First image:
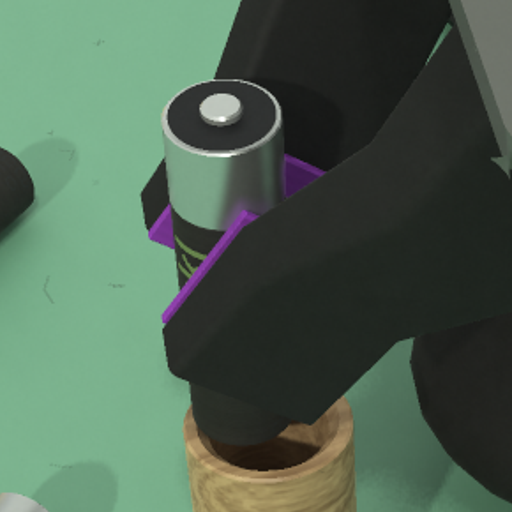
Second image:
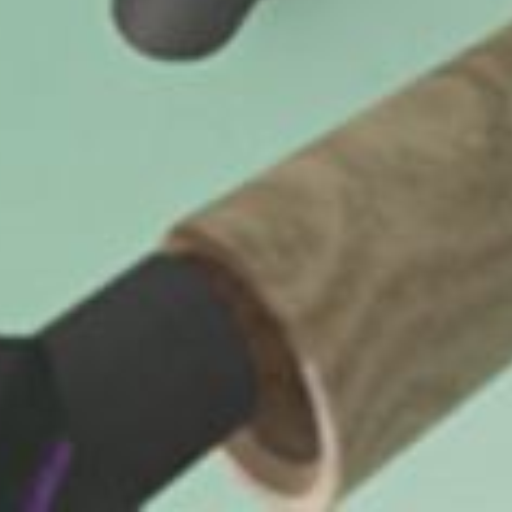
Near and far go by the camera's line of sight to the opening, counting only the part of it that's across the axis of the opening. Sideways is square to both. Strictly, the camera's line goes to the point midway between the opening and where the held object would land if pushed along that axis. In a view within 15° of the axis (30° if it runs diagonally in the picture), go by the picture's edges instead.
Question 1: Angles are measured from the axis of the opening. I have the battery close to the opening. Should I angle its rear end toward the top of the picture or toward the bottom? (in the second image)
Top
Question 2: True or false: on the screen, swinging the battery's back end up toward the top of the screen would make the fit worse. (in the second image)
False
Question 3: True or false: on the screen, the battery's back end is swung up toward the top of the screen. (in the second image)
False
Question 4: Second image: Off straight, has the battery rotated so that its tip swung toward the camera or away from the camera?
Toward the camera
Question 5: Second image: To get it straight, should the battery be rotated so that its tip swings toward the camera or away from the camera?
Away from the camera
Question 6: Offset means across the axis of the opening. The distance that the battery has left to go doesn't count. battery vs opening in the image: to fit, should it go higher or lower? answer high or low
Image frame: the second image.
low
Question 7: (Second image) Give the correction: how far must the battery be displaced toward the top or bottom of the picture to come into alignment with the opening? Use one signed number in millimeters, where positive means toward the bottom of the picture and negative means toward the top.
+3.8 mm
